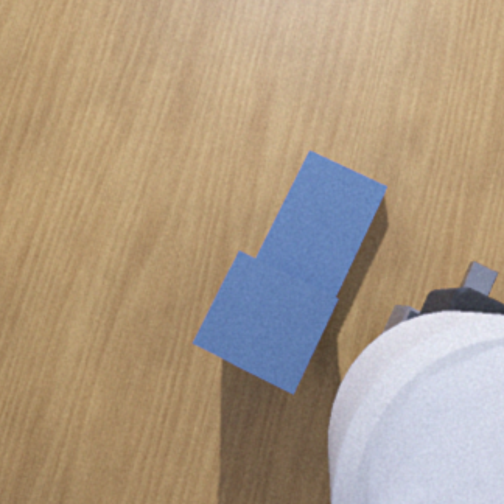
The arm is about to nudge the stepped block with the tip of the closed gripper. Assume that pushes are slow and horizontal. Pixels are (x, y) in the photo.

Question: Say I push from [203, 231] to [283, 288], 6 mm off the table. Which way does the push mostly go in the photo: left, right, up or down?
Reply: right

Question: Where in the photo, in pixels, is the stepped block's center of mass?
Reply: [286, 292]

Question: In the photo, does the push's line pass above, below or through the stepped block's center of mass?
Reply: Through it

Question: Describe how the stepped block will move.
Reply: It slides along with almost no turn.
